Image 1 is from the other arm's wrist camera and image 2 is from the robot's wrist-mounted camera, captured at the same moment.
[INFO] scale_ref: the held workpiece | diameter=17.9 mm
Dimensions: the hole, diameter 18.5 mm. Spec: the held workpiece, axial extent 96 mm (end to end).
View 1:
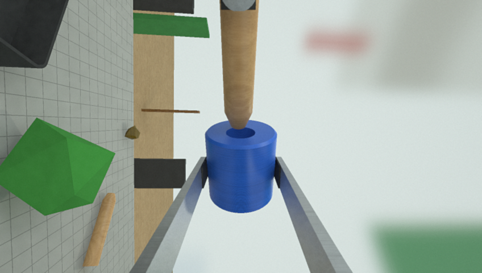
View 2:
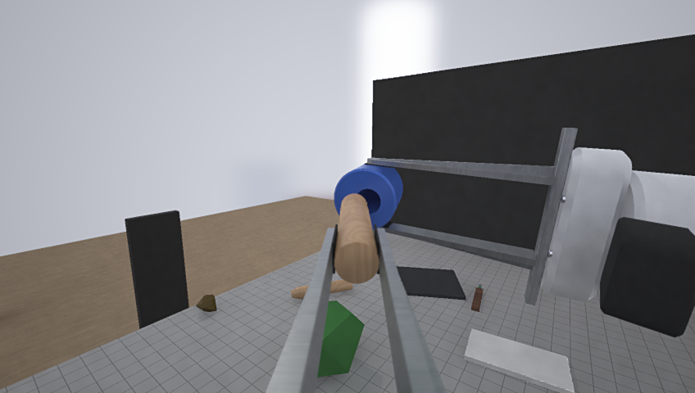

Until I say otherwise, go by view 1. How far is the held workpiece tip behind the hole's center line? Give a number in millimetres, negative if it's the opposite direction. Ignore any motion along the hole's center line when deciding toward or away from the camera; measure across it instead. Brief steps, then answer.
View 1: tip at (238, 124), hole at (240, 132)
View 2: tip at (353, 202), hole at (367, 201)
Let g be the gap along the axis, d the offset away from view 1's camera, and s the offset to the right in view 1
s ≈ -1.4 mm
In view 1 it looks 5.2 mm out along the axis: 0.92 g + 0.39 d = 5.2
In view 2 it looks -7.0 mm across the axis (right is positive): -0.81 d - 0.59 s = -7.0
Solving: g = 1.6 mm, d = 9.7 mm
Answer: 9.7

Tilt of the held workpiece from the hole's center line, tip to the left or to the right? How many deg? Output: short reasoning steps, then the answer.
Tip at (238, 124)
50 mm back along its center line: (238, 45)
If it were straight, that would be at (237, 41)
The difference has a component of 1.1 px to the right
At about 1.86 px/mm, that's 1.1 / 1.86 = 0.6 mm
Its rear end leans asin(0.6 / 50) = 1° that way, so its tip points to the left
Answer: 1° left

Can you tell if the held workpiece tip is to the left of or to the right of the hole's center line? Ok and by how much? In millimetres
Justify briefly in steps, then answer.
Tip at (238, 124), hole at (240, 132)
Gap along the axis ≈ 1.5 mm
Pushed straight in, it lands at (238, 126)
Its miss has a component of 2.2 px to the left
Scale that way ≈ 1.54 px/mm
Offset = 2.2 / 1.54 = 1.4 mm
Answer: 1.4 mm left

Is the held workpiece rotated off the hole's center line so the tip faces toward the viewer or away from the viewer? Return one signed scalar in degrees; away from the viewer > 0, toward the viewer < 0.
15
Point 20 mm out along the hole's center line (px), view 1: (240, 100)
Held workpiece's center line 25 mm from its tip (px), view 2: (354, 212)
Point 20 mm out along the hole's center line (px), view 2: (361, 209)
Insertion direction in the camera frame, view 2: [0.27, -0.22, 0.94]
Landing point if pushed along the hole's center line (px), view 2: (354, 202)

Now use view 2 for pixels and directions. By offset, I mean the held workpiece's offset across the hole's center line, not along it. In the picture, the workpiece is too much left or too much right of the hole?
Too much left

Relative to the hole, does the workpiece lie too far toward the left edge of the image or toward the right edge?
It lies too far toward the left edge.

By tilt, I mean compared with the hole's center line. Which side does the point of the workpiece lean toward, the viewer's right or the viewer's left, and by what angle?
The viewer's left, 15°

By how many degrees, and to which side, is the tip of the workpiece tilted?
15° to the left
